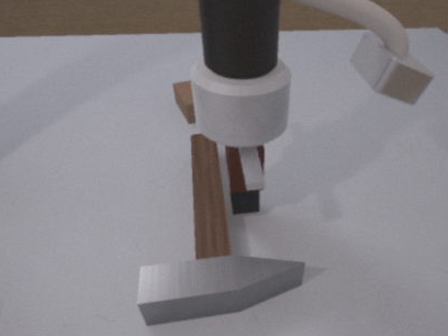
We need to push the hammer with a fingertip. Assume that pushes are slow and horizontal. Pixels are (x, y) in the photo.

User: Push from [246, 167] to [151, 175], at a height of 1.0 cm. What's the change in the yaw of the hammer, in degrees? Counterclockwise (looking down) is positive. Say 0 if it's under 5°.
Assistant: 32
